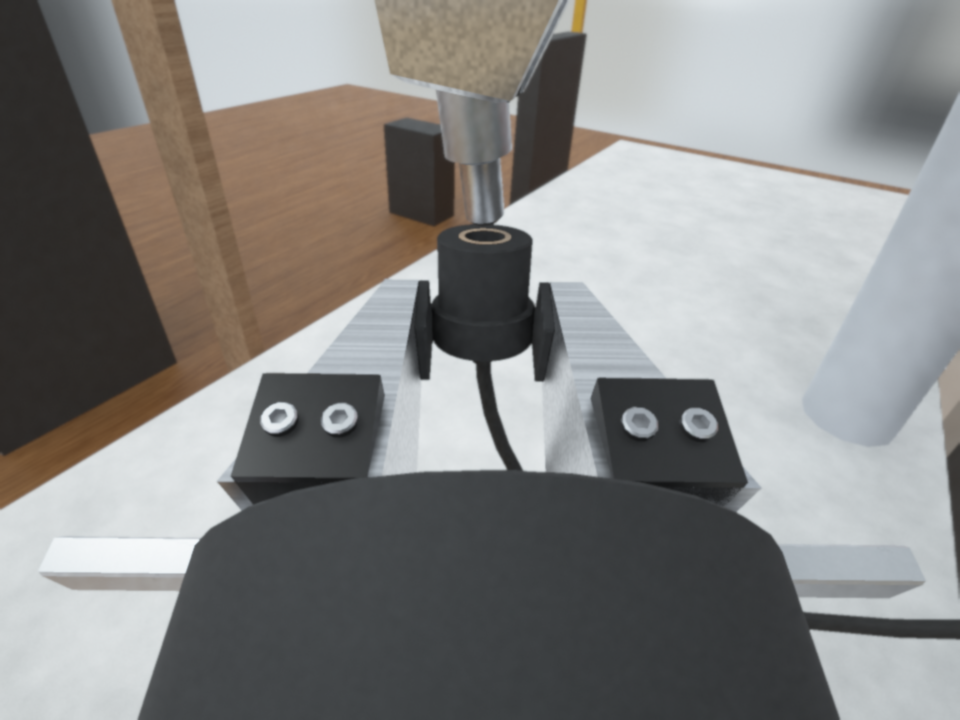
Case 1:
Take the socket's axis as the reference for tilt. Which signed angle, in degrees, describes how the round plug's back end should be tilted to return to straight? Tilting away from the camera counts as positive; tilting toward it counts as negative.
+10°
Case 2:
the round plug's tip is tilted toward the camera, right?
no
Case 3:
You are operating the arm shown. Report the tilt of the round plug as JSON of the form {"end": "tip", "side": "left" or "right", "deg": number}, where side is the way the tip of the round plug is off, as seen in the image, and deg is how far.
{"end": "tip", "side": "right", "deg": 7}
